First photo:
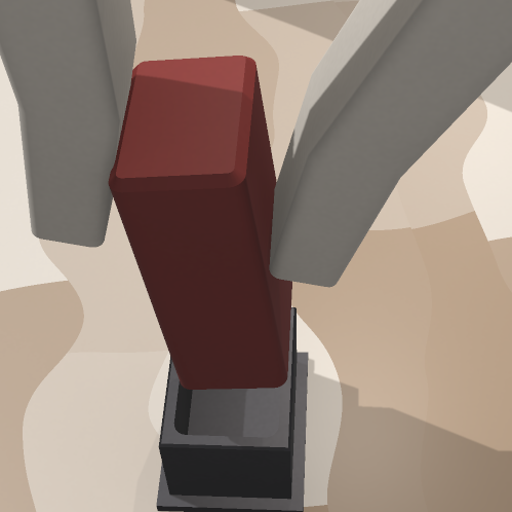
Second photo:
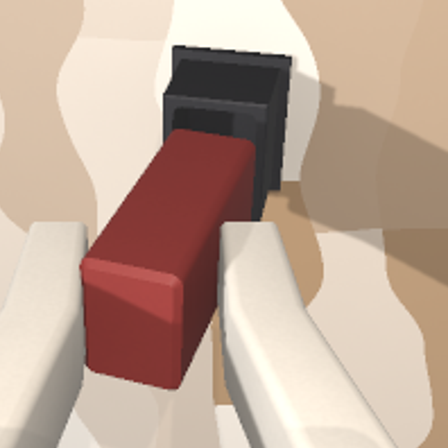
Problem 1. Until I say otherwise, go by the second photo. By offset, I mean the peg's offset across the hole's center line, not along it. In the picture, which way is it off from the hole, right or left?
right
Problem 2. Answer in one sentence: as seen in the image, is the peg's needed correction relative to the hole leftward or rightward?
Its needed correction is leftward.
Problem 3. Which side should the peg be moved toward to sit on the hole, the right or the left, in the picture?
left
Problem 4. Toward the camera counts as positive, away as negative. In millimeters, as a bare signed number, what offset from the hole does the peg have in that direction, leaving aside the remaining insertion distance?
1.7
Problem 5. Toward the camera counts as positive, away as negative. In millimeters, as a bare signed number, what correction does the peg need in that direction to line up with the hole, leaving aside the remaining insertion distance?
-1.7
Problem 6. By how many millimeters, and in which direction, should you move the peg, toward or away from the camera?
1.7 mm away from the camera
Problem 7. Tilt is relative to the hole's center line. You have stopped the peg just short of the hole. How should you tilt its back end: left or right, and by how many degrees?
Right, 5.7°
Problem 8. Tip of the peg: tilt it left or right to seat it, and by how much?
Left by 5.7°
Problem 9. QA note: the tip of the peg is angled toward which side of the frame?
Right
